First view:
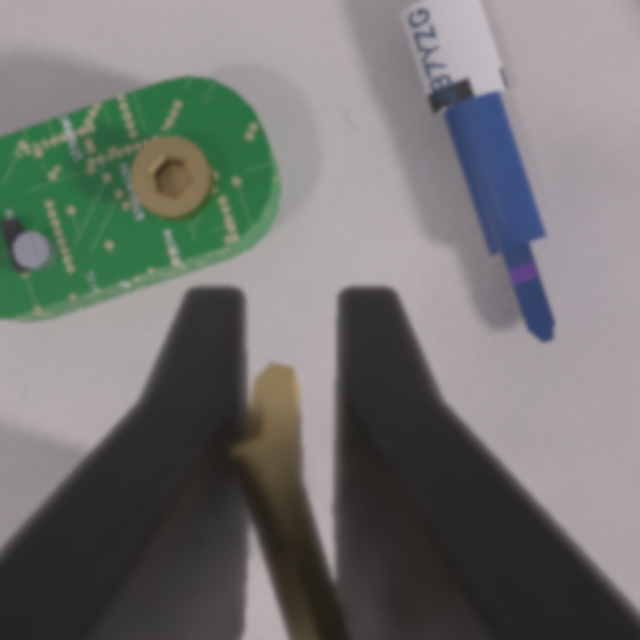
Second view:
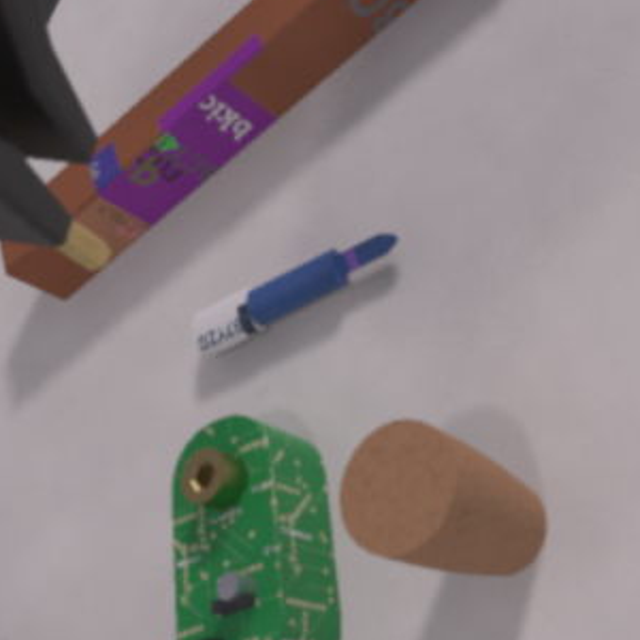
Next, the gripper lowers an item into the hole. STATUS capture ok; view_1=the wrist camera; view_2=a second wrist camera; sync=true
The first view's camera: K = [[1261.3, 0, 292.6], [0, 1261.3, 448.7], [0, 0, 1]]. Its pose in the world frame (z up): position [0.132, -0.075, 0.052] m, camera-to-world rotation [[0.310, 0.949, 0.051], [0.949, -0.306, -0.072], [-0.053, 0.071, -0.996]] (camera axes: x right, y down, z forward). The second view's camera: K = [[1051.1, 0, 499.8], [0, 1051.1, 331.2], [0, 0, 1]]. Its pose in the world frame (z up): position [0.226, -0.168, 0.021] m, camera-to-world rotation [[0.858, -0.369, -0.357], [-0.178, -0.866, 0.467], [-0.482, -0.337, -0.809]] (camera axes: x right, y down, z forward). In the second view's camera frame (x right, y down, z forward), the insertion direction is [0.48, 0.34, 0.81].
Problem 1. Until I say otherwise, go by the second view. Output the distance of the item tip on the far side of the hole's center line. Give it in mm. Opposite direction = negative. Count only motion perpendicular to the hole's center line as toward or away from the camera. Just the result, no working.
-19.6

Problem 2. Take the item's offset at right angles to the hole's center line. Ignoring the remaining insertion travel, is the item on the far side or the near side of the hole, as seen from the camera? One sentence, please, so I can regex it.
It is on the near side.

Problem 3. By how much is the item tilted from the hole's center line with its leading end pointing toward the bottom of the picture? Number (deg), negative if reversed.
5

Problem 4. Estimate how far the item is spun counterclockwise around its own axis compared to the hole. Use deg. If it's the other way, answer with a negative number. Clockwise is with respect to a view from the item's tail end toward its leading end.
-2

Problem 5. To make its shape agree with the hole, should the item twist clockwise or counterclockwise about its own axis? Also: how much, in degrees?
counterclockwise, 2 degrees

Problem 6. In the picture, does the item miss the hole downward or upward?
It misses upward in the picture.

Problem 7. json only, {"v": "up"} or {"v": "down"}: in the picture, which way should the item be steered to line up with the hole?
{"v": "down"}
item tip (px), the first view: (277, 383)
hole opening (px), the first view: (170, 176)
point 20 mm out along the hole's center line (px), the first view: (144, 151)
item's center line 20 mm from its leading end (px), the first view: (274, 424)
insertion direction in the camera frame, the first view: [0.05, -0.07, 1.00]
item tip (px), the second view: (99, 257)
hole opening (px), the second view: (202, 475)
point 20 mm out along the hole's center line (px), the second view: (117, 448)
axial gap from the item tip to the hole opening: 51.8 mm
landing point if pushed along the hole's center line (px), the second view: (332, 373)
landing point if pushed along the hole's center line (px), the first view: (302, 376)
